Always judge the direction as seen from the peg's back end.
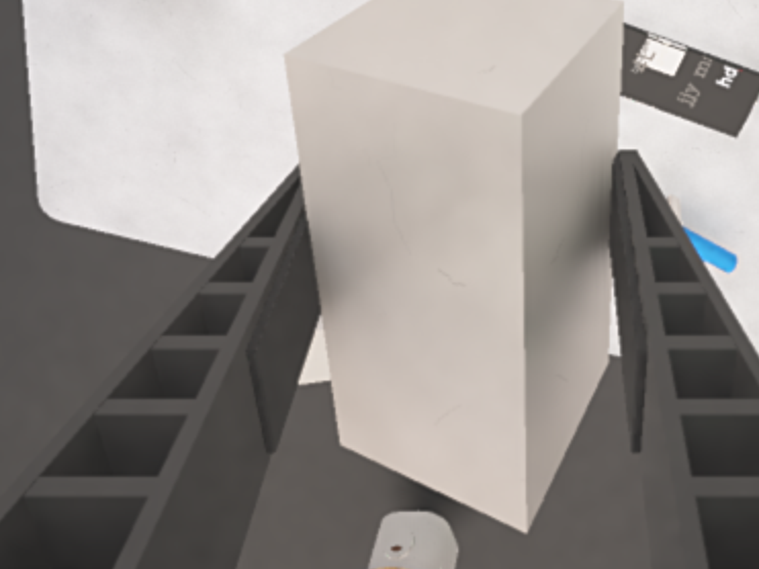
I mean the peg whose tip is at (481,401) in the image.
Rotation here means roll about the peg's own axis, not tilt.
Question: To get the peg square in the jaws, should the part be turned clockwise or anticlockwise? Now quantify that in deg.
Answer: 25° anticlockwise
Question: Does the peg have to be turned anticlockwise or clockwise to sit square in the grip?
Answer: anticlockwise
